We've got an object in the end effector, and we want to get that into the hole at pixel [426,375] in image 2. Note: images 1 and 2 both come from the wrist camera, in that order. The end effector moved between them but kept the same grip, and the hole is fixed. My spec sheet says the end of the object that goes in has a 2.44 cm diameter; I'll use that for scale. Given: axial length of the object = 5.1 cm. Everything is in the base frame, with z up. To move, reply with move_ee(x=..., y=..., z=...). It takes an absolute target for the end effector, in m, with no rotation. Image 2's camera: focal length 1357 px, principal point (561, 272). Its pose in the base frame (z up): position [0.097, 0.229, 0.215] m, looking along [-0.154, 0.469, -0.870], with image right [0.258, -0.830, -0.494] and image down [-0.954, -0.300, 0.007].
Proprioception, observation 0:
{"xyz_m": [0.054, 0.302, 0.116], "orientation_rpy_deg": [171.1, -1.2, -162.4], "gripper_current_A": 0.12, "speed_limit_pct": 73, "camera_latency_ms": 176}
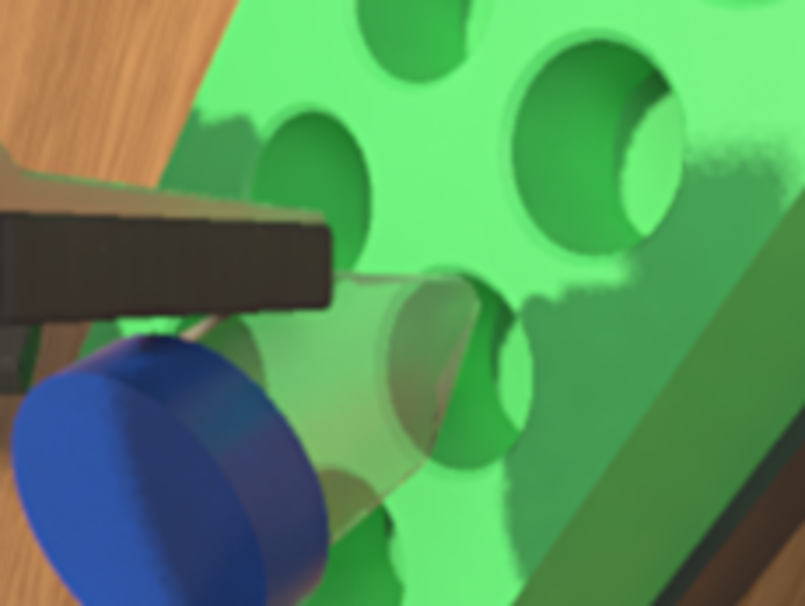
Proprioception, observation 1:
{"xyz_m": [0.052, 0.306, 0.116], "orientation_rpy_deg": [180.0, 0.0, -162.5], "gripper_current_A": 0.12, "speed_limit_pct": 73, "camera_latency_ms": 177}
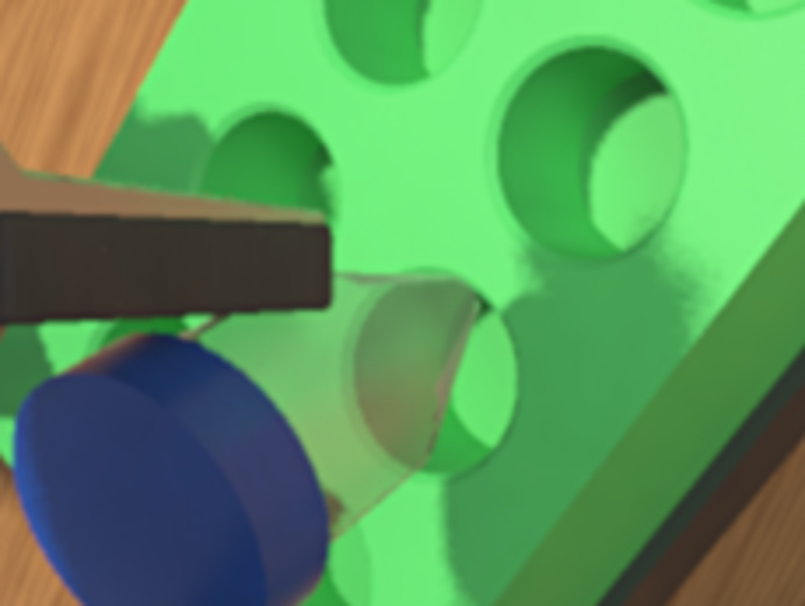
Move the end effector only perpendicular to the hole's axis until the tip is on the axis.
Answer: move_ee(x=0.038, y=0.316, z=0.116)
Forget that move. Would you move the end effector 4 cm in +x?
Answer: move_ee(x=0.092, y=0.306, z=0.116)
